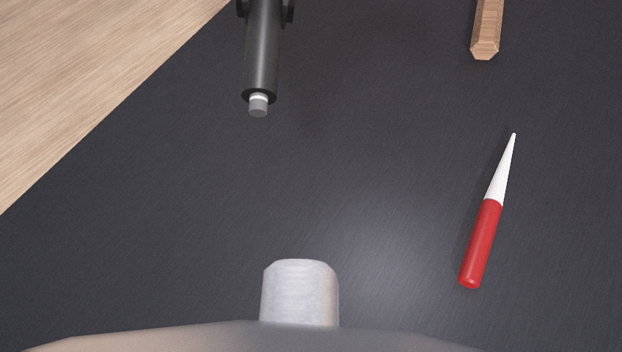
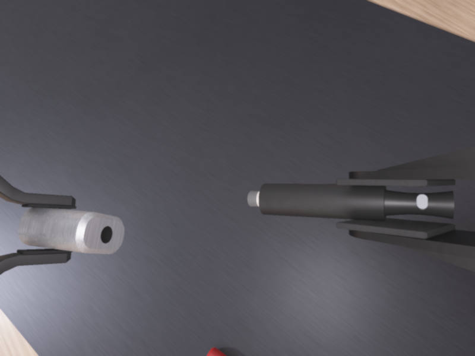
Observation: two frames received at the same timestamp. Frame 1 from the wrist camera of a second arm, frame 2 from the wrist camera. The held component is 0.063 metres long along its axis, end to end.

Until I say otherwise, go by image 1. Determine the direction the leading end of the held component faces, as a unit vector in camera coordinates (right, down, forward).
[-0.03, 0.95, -0.31]
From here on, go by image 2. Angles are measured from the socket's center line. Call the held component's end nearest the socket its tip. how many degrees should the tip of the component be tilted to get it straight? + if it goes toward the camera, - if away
+9°
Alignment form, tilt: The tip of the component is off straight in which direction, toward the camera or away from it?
The tip is off straight by 9° away from the camera.
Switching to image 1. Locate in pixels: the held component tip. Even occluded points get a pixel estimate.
[257, 113]
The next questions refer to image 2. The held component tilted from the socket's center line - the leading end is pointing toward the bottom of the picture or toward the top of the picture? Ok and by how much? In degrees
1 deg down
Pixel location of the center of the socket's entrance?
[106, 234]
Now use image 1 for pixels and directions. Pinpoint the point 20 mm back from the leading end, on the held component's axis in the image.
[261, 58]
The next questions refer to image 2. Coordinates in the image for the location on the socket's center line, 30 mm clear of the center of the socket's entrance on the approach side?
[177, 242]
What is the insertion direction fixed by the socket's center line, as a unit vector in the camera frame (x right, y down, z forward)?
[-0.95, -0.04, 0.32]
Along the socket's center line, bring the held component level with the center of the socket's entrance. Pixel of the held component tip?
[131, 191]
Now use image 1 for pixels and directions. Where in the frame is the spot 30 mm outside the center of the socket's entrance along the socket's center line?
[311, 156]
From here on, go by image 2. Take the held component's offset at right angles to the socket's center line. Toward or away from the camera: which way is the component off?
Away from the camera
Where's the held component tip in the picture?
[250, 198]
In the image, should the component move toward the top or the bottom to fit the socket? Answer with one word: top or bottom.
bottom
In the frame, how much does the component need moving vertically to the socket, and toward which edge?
17.9 mm, toward the bottom edge
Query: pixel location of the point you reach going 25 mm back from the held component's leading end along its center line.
[317, 200]
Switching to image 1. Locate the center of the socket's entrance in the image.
[305, 272]
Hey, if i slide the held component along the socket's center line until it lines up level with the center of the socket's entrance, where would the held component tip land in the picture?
[236, 281]
